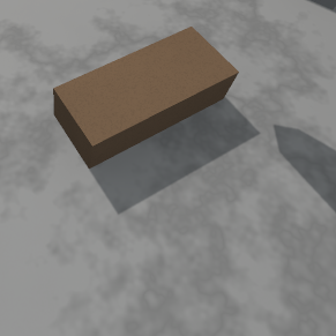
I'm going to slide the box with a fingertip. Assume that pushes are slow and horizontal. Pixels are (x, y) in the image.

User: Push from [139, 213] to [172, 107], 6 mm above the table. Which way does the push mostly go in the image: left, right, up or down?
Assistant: up

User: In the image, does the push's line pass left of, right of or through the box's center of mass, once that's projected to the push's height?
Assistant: Right of it

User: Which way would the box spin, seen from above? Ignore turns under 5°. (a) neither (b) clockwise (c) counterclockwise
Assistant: c
